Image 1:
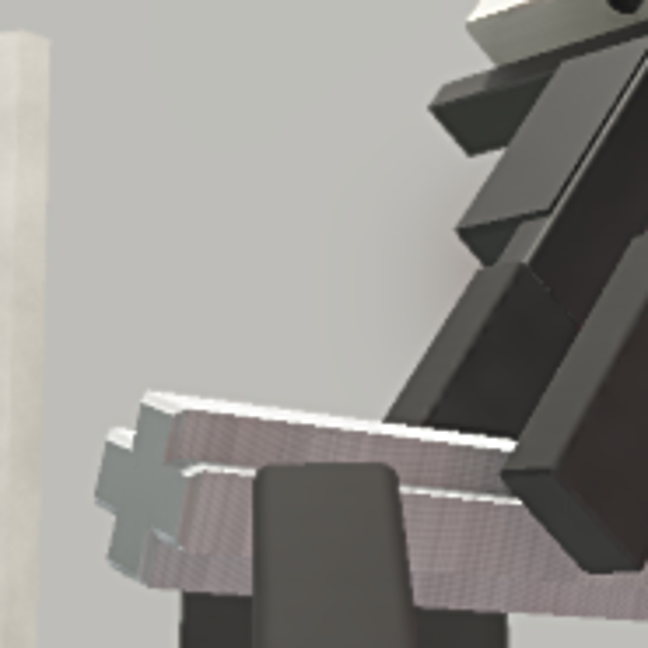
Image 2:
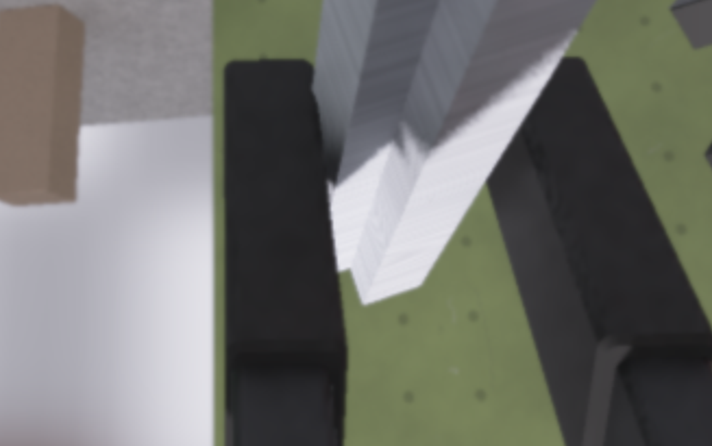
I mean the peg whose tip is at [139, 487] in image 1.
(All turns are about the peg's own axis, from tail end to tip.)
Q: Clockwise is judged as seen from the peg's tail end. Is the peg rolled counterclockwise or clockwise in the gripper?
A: Counterclockwise
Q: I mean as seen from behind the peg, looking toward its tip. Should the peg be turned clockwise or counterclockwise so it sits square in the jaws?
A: Clockwise
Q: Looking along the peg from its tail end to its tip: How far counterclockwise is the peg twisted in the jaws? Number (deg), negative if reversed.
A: 17
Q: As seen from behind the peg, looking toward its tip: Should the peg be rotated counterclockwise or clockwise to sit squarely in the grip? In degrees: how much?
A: Clockwise, 17 degrees
